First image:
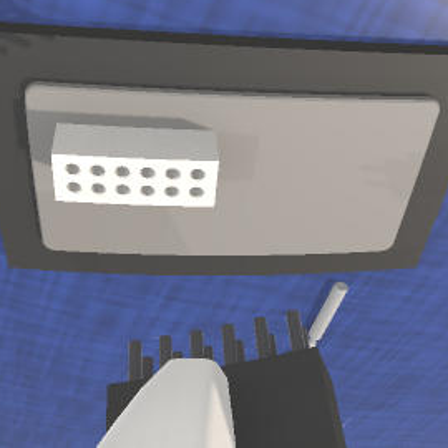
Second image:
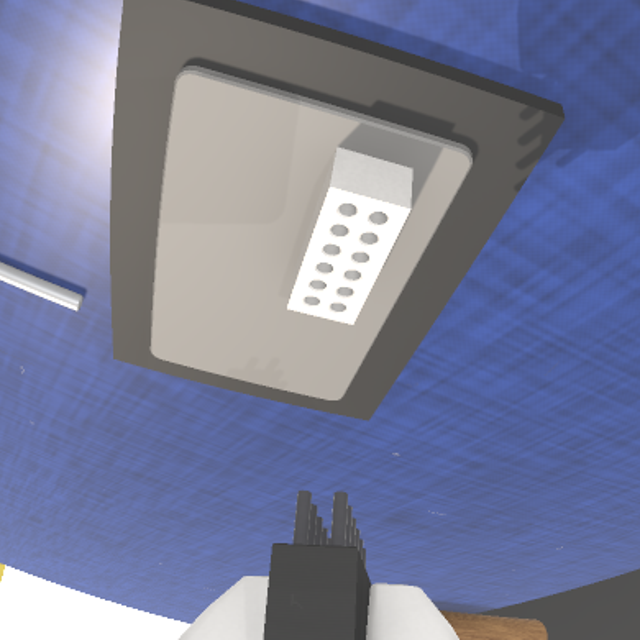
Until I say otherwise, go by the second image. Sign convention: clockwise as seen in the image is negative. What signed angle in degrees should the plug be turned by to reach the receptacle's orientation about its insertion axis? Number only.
-21

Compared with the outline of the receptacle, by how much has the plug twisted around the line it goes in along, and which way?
Anticlockwise, 21°.

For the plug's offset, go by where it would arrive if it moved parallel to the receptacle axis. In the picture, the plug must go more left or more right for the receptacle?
More left

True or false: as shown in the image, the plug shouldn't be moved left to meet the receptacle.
False

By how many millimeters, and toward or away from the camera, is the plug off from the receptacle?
14.0 mm away from the camera.

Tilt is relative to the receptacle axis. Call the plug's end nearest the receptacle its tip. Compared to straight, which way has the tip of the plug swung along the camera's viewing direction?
Away from the camera
